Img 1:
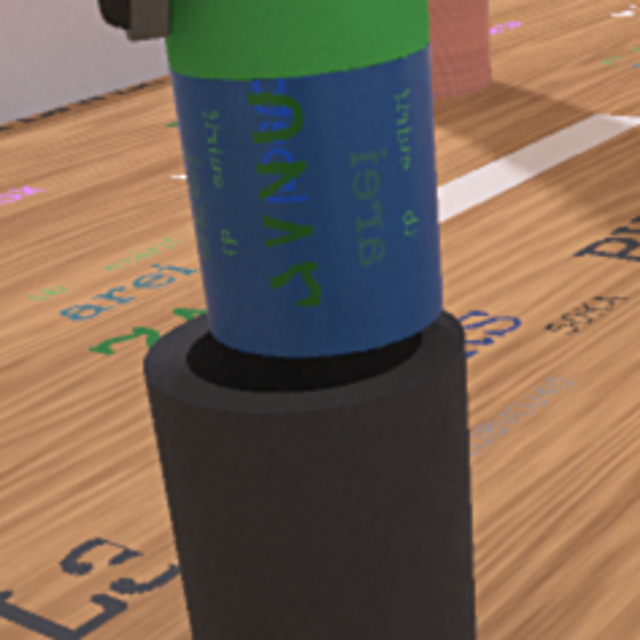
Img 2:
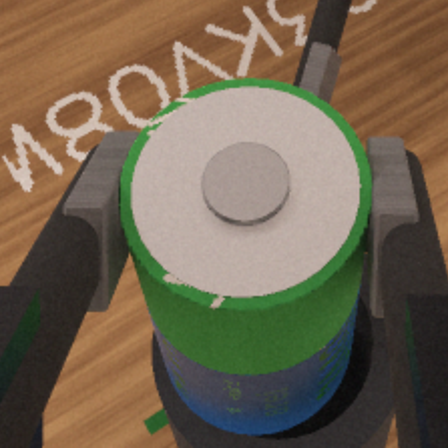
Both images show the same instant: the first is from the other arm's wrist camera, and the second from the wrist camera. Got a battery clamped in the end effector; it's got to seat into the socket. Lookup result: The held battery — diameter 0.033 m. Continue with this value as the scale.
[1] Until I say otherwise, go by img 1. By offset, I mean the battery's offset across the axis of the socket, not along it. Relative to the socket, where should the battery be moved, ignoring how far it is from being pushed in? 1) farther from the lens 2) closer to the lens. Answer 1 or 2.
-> 2
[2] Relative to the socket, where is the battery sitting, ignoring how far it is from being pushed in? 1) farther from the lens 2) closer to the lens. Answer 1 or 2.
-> 1
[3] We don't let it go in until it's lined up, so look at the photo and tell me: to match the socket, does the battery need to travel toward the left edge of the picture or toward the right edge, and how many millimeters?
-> Toward the left edge, 4 mm
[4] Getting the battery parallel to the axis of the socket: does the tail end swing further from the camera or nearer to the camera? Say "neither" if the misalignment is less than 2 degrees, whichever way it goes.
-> neither
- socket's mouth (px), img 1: [304, 345]
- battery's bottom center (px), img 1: [326, 314]
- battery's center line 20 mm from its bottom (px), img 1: [311, 168]
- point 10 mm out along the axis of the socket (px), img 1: [296, 275]
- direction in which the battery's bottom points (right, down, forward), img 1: [0.08, 0.83, 0.55]
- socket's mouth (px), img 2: [280, 340]
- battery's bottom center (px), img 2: [257, 336]
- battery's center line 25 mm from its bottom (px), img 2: [253, 285]
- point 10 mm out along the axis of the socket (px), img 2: [279, 321]
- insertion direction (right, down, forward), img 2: [-0.03, 0.60, 0.80]
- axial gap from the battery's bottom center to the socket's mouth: 4 mm
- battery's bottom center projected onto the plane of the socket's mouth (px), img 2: [258, 342]
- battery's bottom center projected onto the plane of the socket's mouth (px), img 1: [328, 339]
